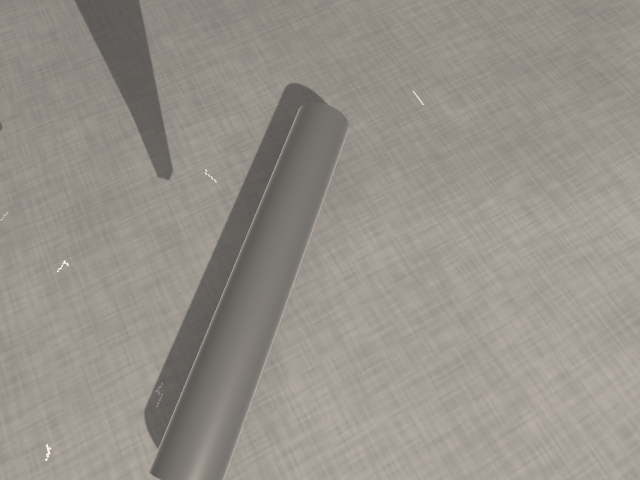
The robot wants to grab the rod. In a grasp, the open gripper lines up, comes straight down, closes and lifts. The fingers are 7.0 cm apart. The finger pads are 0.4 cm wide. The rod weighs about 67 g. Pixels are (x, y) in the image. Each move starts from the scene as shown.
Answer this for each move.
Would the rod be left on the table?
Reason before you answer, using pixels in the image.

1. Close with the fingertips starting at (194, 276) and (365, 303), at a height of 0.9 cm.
Way in: clear.
The fingers overlap it by 1.6 cm from their tips.
Width at the pads: 2.4 cm
Once gripped, the pads press on it about 5° from head-on.
Weight: about 67 g
Center of mass: (264, 274), 0.4 cm horizontally from the middle of where it's gripped
The pads can hold that.
Answer: No

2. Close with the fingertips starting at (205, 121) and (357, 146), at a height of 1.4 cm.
Way in: clear.
The fingers overlap it by 1.1 cm from their tips.
Width at the pads: 2.4 cm
Once gripped, the pads press on it about 10° from head-on.
Weight: about 67 g
Center of mass: (264, 274), 6.6 cm horizontally from the middle of where it's gripped
The pads can hold that.
Answer: No
